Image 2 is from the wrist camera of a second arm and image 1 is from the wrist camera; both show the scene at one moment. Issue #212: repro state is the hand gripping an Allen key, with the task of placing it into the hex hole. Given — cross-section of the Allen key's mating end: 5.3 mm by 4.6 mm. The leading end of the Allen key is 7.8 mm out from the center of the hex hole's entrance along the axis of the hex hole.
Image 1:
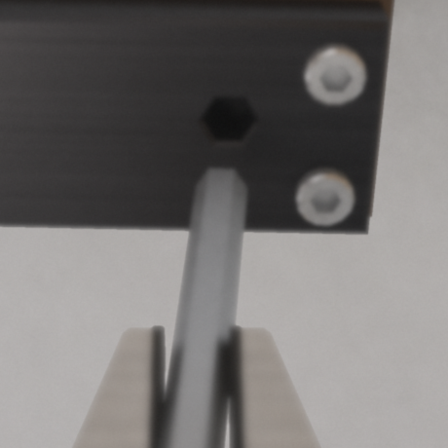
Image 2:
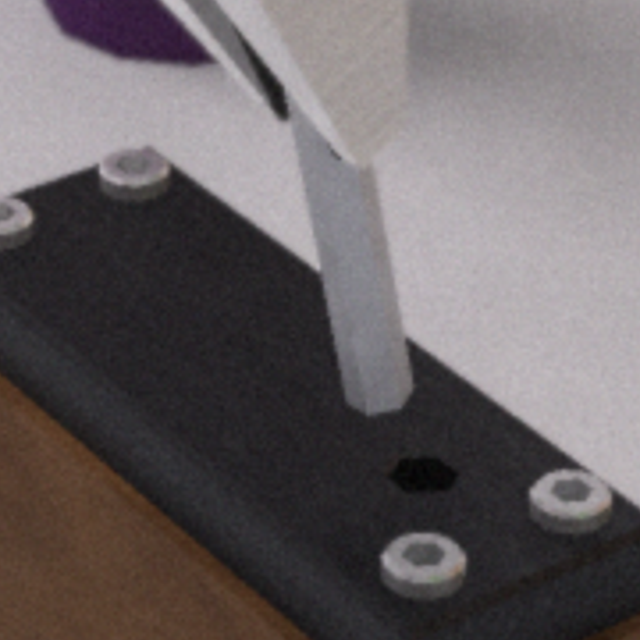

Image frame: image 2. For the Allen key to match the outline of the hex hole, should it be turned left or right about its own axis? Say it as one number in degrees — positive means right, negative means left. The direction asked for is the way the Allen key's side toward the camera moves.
-1
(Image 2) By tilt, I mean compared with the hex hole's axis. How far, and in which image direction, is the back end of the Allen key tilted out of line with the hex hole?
10° to the left
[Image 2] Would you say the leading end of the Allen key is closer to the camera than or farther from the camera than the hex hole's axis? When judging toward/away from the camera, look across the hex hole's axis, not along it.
Closer
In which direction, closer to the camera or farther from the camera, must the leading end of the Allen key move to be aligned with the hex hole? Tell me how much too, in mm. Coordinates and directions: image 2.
Farther, 2 mm
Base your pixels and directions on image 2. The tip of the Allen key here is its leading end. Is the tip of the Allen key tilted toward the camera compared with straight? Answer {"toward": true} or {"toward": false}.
{"toward": false}
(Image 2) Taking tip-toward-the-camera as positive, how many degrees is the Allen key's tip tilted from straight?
-2 degrees
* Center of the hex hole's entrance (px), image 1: (229, 122)
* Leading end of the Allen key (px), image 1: (221, 185)
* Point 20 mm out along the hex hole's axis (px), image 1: (234, 206)
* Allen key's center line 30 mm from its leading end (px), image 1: (197, 393)
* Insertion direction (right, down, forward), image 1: [0.00, -0.46, 0.89]
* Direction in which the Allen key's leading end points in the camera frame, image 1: [0.09, -0.60, 0.80]
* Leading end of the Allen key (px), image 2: (381, 398)
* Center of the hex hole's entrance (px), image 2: (423, 470)
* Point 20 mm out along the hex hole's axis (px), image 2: (433, 249)
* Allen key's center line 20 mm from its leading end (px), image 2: (338, 176)
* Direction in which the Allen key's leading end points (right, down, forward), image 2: [0.19, 0.71, 0.68]
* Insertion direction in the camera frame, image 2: [0.01, 0.74, 0.67]
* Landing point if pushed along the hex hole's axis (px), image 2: (378, 481)
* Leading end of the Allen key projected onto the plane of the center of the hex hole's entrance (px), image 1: (220, 154)
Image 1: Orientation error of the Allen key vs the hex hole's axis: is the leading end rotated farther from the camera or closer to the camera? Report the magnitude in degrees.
Closer, 9°
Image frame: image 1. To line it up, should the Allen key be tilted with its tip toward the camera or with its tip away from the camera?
Tilt it 9° with its tip away from the camera.
